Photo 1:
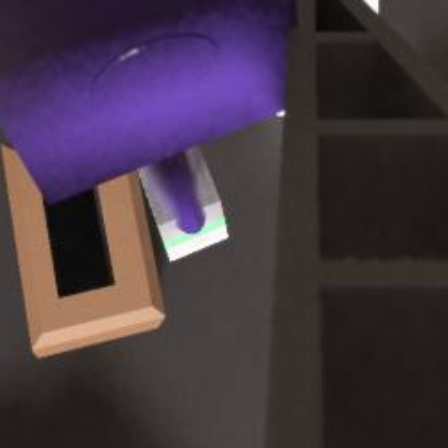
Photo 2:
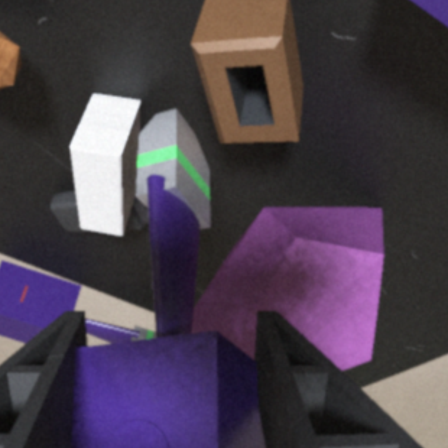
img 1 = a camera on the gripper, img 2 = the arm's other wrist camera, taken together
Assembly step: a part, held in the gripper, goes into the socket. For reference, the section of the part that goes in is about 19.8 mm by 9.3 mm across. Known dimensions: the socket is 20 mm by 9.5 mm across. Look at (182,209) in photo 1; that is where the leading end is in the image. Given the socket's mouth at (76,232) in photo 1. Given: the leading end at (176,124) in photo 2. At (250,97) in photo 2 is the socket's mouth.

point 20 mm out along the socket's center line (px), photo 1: (75,211)
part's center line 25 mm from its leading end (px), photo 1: (166,152)
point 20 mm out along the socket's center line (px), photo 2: (241,150)
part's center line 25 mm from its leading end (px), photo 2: (175,211)
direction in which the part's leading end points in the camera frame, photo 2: [0.00, -0.96, 0.30]
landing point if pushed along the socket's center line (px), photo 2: (184,95)
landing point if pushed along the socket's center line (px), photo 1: (177,221)
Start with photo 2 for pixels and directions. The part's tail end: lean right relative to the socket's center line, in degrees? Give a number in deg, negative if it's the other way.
11
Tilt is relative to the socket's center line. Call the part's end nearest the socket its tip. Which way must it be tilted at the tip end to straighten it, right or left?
right
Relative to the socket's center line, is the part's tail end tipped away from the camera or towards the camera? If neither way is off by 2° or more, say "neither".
away
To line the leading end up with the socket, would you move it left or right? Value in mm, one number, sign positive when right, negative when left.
16.5
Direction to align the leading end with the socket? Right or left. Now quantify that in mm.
16.5 mm right
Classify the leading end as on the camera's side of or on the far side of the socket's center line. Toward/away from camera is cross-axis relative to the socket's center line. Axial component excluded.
far side
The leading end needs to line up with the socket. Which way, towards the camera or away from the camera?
towards
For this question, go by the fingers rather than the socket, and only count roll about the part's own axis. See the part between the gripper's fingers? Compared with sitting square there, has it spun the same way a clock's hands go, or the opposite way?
It has spun the opposite way to a clock's hands, by 23°.
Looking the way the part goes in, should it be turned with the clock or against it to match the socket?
With it
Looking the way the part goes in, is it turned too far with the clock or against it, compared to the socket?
Against it
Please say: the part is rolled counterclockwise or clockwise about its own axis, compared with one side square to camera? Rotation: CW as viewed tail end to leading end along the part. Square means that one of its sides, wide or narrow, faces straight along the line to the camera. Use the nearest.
counterclockwise
